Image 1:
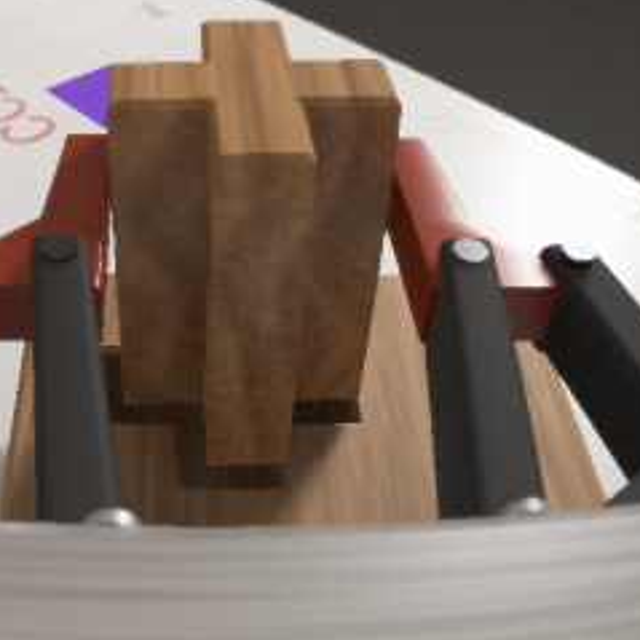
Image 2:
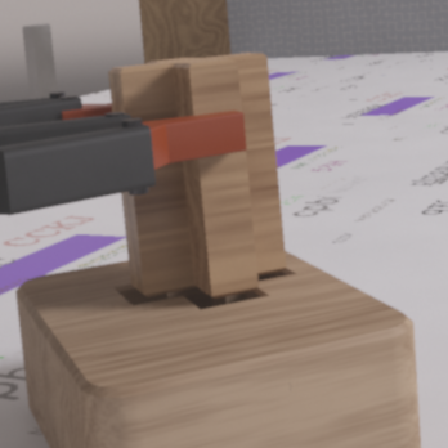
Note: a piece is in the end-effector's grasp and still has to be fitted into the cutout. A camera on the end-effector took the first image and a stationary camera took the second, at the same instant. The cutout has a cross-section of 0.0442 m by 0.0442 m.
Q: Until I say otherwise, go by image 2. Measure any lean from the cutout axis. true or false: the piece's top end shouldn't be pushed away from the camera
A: true
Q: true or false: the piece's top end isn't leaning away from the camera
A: false
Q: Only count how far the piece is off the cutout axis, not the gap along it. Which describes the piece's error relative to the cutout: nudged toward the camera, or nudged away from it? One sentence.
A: It's nudged toward the camera.
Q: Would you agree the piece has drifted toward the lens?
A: Yes
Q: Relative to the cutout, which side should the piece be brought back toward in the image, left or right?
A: Left
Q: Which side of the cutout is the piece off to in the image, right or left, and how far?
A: Right, 1.2 mm
